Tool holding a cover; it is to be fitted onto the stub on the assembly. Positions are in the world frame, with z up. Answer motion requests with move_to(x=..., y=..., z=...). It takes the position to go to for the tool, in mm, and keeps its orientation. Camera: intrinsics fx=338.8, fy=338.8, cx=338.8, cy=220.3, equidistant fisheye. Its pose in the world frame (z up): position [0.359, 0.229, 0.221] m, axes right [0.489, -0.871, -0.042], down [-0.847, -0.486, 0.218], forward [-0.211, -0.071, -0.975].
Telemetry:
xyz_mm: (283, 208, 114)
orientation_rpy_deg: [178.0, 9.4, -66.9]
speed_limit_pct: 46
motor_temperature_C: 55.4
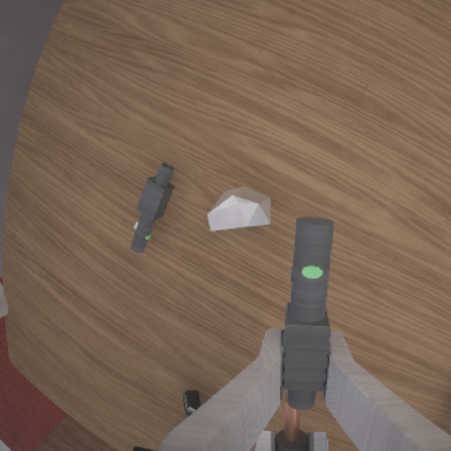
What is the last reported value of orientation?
[178.0, 9.4, -66.9]
